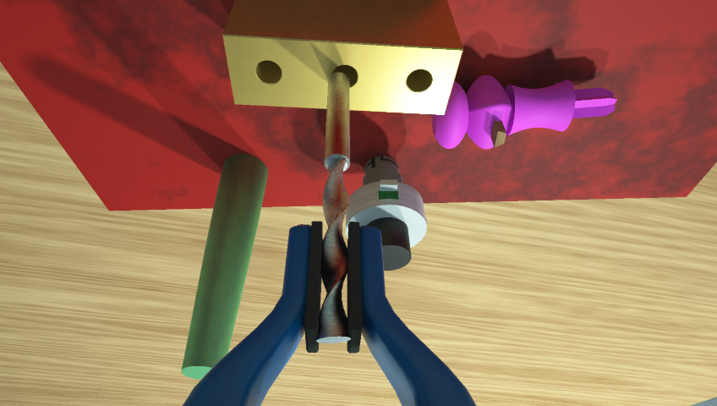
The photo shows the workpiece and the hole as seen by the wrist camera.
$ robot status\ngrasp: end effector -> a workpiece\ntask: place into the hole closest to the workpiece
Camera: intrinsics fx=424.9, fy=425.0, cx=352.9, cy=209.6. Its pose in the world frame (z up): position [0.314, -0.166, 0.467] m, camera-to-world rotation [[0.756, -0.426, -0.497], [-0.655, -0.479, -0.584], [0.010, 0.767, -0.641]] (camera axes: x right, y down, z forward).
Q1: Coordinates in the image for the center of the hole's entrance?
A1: [344, 76]

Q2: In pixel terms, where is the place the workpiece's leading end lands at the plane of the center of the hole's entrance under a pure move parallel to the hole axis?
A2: [338, 79]

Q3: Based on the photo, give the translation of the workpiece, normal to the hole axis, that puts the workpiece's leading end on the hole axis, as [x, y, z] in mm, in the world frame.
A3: [2.0, -0.6, 0.0]

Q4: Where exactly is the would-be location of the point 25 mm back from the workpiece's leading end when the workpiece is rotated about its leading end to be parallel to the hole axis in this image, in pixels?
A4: [337, 132]

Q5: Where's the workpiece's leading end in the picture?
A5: [338, 80]

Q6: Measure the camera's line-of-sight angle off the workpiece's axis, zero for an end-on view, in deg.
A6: 33.2

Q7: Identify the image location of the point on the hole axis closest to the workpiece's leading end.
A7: [344, 77]

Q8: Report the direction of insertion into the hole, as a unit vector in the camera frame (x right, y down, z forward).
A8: [-0.01, -0.77, 0.64]

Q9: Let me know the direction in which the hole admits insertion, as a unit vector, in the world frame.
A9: [0.00, 0.00, -1.00]

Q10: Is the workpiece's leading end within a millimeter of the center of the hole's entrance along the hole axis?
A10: Yes

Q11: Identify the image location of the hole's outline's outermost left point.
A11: [331, 76]

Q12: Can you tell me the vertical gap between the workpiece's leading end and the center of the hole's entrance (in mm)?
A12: 0.6

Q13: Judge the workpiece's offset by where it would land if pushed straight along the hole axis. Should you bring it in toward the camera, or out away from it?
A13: In toward the camera

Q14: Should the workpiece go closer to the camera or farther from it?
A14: Closer

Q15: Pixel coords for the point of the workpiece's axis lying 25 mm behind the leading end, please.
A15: [337, 132]

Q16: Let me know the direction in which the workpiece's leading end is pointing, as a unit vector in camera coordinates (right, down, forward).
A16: [-0.01, -0.77, 0.64]

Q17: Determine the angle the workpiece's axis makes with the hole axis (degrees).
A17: 0.0
